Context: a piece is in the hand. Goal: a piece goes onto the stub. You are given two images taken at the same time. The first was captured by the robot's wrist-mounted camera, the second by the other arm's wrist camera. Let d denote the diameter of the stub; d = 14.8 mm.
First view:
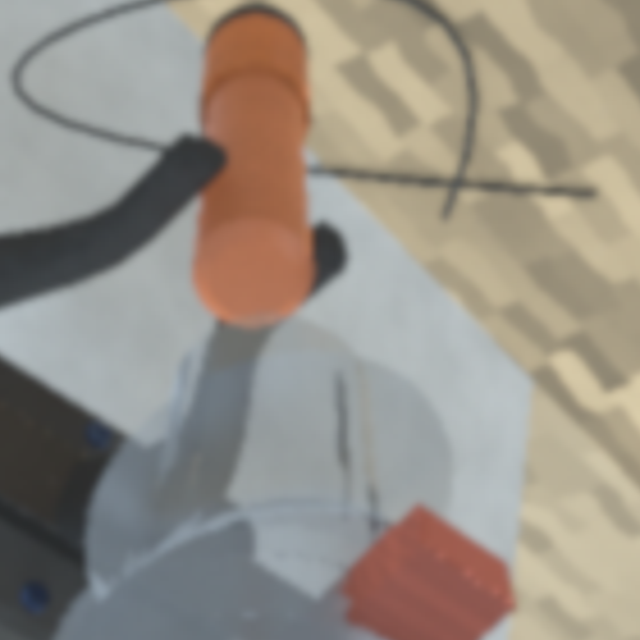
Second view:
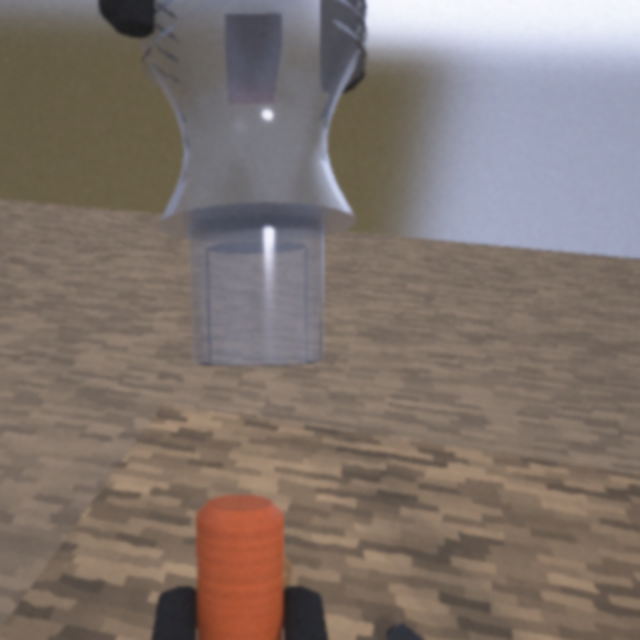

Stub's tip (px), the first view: (252, 281)
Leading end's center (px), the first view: (271, 398)
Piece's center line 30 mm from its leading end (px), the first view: (264, 579)
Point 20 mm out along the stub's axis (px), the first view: (250, 365)
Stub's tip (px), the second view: (240, 502)
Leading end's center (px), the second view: (258, 362)
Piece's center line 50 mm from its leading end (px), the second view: (253, 30)
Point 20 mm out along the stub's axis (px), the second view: (240, 384)
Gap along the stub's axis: 24 mm
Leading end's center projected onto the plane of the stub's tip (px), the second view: (257, 502)
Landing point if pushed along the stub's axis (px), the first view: (270, 295)
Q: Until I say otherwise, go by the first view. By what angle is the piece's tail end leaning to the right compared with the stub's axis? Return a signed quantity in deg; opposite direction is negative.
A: -1
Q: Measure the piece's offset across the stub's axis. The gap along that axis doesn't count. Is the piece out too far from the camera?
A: Yes
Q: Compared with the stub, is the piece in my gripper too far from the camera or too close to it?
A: It's too far from the camera.
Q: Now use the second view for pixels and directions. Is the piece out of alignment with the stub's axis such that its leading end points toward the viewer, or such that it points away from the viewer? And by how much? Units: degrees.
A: Away, 1°
